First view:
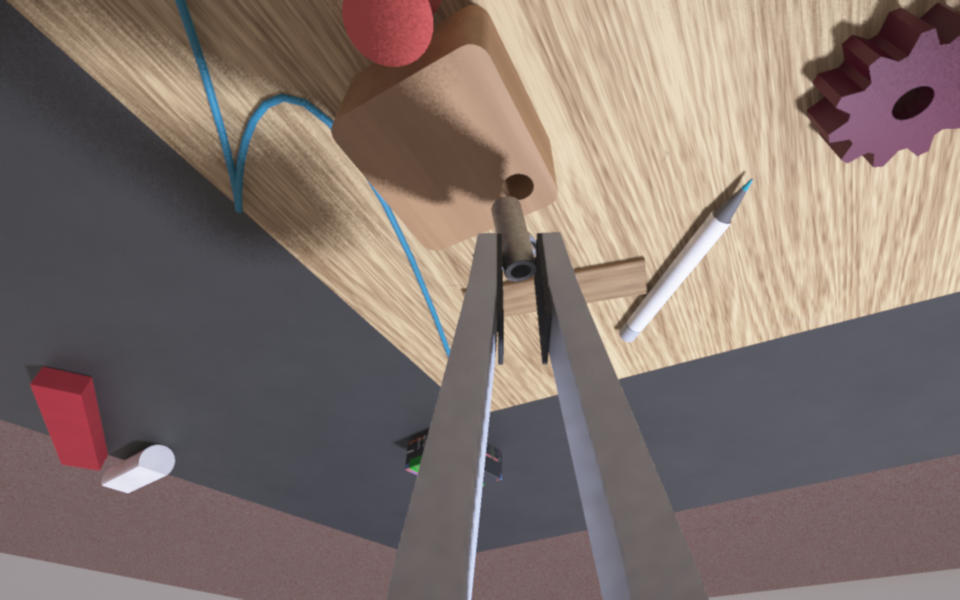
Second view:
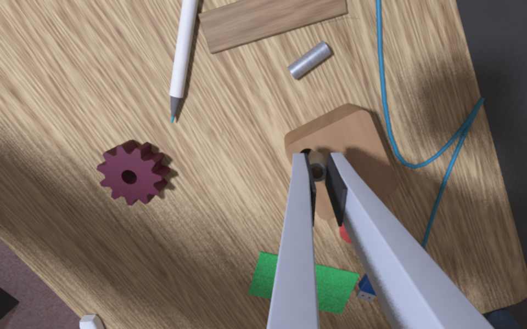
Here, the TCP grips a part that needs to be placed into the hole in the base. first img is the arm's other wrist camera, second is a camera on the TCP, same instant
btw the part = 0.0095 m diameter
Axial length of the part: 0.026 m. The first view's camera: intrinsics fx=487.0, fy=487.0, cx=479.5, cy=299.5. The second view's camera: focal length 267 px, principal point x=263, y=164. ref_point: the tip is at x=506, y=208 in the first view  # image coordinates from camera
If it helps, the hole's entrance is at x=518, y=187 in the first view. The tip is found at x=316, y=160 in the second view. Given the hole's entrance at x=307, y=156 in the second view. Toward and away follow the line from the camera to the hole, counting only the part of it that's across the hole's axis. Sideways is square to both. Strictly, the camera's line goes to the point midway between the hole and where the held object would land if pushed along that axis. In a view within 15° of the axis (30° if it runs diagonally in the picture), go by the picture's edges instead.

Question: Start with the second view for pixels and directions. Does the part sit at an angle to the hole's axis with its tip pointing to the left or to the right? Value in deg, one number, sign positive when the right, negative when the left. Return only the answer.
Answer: 5
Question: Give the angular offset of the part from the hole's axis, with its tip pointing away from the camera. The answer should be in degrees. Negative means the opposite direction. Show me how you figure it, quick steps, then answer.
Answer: If it were straight, the part would be seen about 21° from end-on
It's seen about 13° from end-on
Its tail end leans 21 - 13 = 8° nearer to the camera, so its tip points further from the camera
Answer: 8
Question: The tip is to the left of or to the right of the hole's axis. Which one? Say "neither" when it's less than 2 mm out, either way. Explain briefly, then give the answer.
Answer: Tip at x=316, y=160, hole at x=307, y=156
Gap along the axis ≈ 9.6 mm
Pushed straight in, it lands at x=314, y=154
Its miss has a component of 7.0 px to the right
Scale that way ≈ 1.69 px/mm
Offset = 7.0 / 1.69 = 4.1 mm
Answer: Right
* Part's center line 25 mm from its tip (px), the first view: x=520, y=269
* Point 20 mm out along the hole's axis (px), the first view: x=520, y=226
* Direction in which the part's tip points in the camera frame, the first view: [-0.13, -0.80, 0.58]
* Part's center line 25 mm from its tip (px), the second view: x=316, y=172
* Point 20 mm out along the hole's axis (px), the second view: x=311, y=168
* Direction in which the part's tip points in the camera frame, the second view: [0.19, -0.24, 0.95]
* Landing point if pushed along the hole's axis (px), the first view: x=505, y=189
